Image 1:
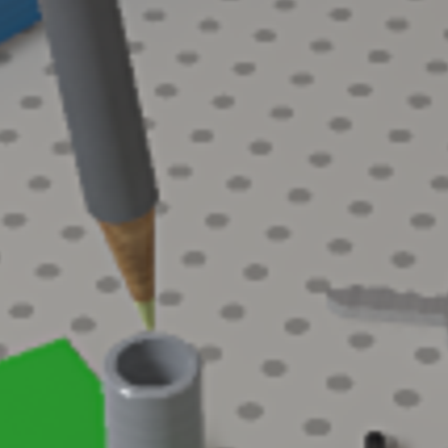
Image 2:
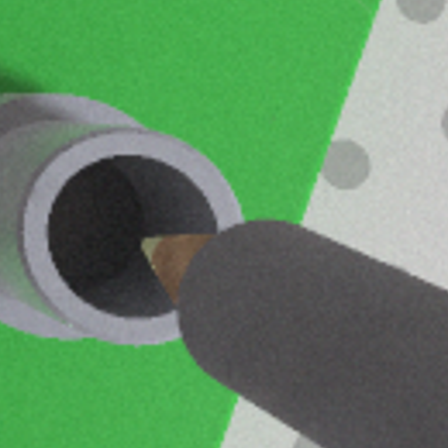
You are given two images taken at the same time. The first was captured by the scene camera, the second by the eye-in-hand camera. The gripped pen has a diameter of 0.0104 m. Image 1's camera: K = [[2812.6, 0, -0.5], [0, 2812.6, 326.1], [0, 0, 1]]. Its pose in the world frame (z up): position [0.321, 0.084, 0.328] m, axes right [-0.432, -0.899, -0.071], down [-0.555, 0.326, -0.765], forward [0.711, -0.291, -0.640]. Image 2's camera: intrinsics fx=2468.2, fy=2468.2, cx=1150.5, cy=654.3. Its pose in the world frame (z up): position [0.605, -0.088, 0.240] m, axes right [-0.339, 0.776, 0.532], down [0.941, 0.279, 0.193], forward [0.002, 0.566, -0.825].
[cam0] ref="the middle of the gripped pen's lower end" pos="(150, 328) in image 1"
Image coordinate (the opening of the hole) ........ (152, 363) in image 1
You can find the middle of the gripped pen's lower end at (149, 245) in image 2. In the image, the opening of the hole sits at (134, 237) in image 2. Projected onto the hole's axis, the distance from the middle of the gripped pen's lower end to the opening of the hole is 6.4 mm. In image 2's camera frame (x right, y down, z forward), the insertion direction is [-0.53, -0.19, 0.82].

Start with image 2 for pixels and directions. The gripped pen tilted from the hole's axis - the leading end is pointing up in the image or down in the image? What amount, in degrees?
up, 5.8°
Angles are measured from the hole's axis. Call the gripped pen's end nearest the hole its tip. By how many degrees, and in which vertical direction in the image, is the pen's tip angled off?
5.8° up
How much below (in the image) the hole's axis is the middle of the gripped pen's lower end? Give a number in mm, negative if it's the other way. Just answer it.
0.2
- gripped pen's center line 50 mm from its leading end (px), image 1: (88, 47)
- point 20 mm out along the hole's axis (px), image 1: (146, 256)
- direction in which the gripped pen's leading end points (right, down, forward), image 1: [0.20, 0.75, 0.63]
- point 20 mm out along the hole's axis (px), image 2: (197, 254)
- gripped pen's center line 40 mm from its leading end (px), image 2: (366, 360)
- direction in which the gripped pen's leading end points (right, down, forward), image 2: [-0.60, -0.28, 0.75]
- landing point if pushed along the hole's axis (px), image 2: (131, 240)
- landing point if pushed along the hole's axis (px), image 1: (152, 362)
